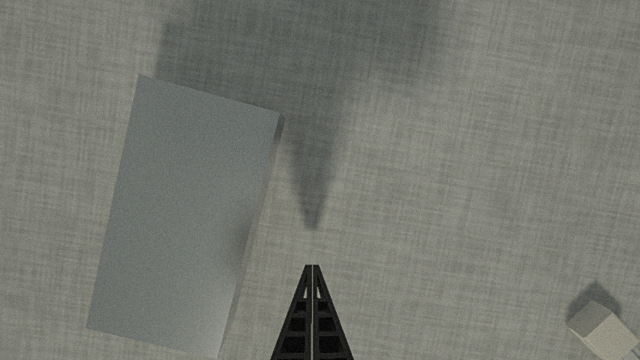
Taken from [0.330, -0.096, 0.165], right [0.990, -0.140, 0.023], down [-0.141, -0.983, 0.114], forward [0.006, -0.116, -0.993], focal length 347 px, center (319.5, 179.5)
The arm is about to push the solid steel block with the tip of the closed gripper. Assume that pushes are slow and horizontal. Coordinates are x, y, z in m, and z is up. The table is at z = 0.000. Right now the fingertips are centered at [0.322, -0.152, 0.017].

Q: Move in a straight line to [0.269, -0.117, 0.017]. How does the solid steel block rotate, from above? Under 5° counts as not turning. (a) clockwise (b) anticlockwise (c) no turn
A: c

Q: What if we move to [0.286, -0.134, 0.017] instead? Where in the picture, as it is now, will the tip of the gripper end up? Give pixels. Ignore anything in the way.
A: [225, 242]

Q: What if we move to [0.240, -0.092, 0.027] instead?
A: [82, 161]
